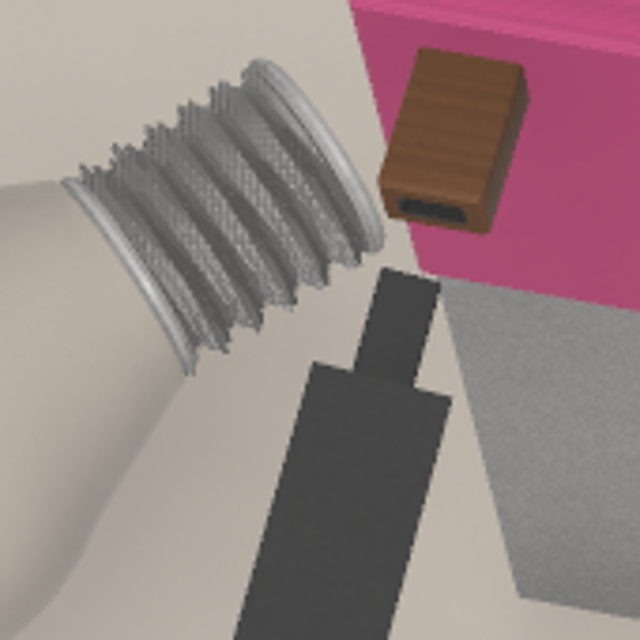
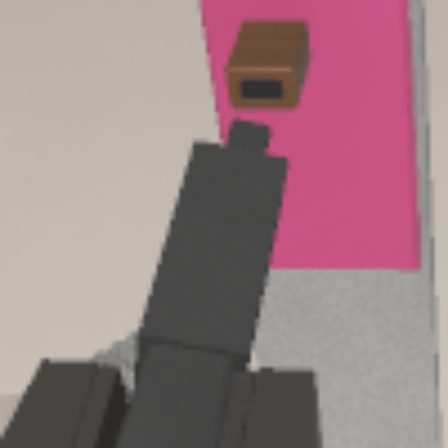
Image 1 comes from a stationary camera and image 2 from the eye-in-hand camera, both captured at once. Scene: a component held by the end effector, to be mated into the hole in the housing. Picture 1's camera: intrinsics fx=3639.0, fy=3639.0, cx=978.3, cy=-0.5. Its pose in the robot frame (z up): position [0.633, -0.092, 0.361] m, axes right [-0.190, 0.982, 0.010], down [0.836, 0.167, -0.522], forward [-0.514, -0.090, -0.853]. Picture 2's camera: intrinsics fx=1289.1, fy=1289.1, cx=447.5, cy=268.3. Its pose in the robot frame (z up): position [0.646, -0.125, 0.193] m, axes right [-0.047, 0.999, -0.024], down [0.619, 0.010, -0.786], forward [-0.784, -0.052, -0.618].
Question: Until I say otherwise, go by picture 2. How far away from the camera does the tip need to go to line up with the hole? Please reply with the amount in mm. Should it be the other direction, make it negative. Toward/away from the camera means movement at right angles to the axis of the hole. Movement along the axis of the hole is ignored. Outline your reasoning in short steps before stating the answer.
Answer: Picture 2: tip at (250, 128), hole at (261, 89)
Picture 1: tip at (410, 278), hole at (432, 211)
Let g be the gap along the axis, d the offset away from picture 2's camera, and s the offset to the right in picture 2
s ≈ 0.2 mm
In picture 2 it looks 4.8 mm out along the axis: 0.53 g + 0.85 d = 4.8
In picture 1 it looks 5.4 mm out along the axis: 0.9 g + 0.43 d + 0.05 s = 5.4
Solving: g = 4.7 mm, d = 2.7 mm
Final answer: -2.7
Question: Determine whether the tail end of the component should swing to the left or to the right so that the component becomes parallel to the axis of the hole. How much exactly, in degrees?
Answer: Left, 2 degrees
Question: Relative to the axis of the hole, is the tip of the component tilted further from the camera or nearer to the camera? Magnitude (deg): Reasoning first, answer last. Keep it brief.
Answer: If it were straight, the component would be seen about 34° from end-on
It's seen about 40° from end-on
Its tail end leans 40 - 34 = 6° further from the camera, so its tip points nearer to the camera
Final answer: Nearer, 6 degrees
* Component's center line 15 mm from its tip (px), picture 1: (359, 462)
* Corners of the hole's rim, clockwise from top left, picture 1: (398, 197), (462, 208), (466, 224), (403, 213)
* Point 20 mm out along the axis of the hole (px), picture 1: (360, 445)
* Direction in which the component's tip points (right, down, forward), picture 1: [0.19, -0.89, 0.41]
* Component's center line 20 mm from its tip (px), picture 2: (222, 243)
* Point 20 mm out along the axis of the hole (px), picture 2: (231, 182)
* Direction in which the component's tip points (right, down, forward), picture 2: [0.05, -0.70, 0.71]
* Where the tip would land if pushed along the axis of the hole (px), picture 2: (257, 108)
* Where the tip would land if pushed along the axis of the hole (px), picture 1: (427, 225)
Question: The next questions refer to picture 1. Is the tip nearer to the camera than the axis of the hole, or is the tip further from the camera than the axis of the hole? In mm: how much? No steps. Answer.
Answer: Further, 2.8 mm
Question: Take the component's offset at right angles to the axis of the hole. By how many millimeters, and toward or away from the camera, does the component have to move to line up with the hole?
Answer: 2.8 mm toward the camera.
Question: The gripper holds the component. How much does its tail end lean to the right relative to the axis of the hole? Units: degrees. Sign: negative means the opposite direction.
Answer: +2
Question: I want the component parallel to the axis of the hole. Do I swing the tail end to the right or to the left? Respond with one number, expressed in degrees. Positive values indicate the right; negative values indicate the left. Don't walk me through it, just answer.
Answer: -2
